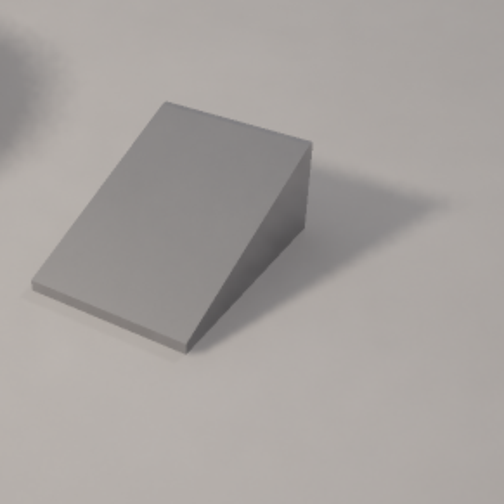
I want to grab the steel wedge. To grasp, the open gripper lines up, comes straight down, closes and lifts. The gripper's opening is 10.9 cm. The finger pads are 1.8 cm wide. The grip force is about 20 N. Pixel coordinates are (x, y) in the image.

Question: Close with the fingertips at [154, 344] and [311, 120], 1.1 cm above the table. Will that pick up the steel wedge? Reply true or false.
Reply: false
